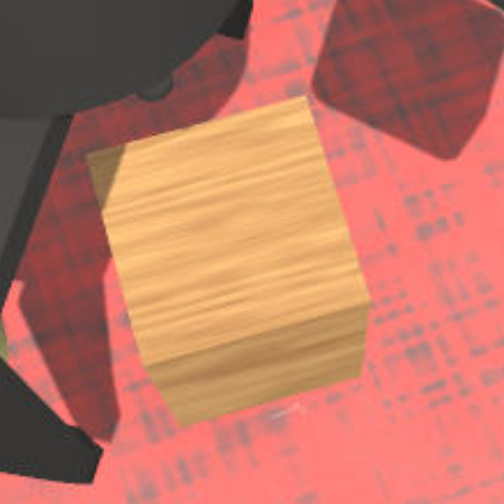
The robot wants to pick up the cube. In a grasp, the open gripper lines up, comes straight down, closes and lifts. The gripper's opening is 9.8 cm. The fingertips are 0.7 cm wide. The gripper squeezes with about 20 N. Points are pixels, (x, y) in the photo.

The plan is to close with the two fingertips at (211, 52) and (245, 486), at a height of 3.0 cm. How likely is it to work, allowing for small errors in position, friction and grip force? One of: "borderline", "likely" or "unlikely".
likely
